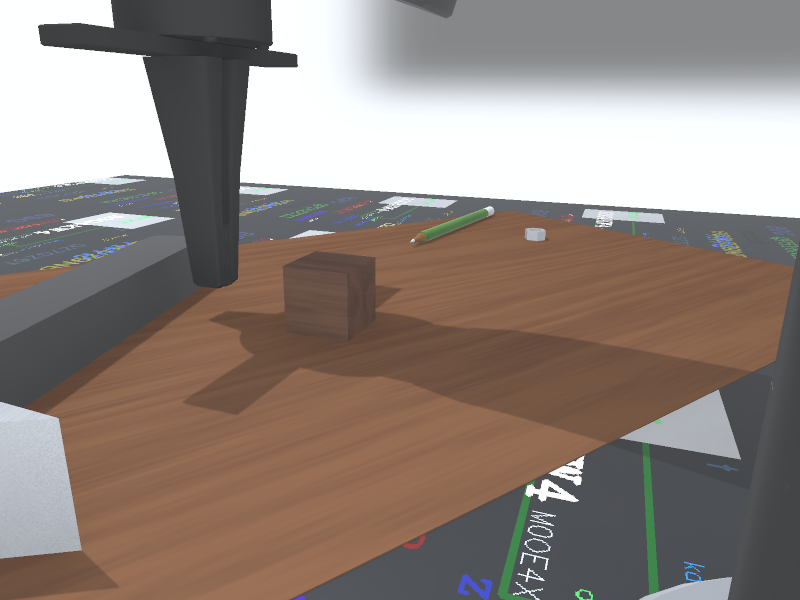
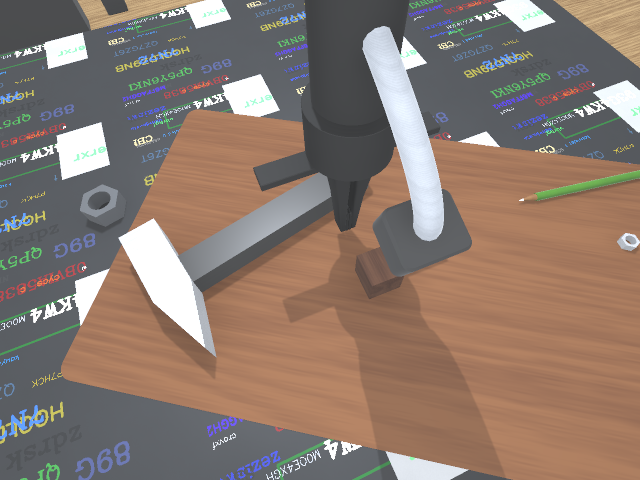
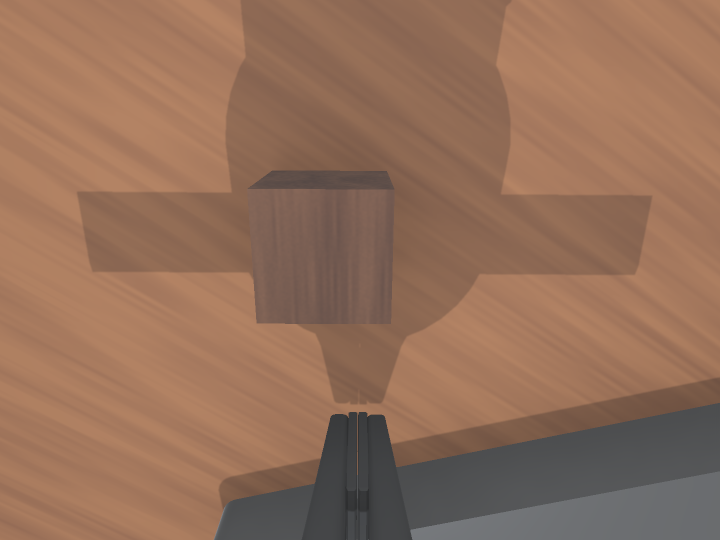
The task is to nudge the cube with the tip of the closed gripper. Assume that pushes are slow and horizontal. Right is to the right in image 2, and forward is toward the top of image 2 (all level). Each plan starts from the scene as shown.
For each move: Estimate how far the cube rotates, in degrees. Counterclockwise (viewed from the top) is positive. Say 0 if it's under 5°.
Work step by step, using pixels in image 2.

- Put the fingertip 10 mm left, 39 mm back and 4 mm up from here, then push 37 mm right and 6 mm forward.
Center of mass: (378, 271)
Path: (334, 261) to (379, 254)
Looking along the push, its line passes 13 mm left of the center of mass.
Pushing on the left turns it clockwise.
Answer: -55

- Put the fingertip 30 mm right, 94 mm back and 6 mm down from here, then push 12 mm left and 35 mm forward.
Center of mass: (378, 271)
Path: (387, 331) to (369, 289)
Looking along the push, its line passes 12 mm left of the center of mass.
Pushing on the left turns it clockwise.
Answer: -18
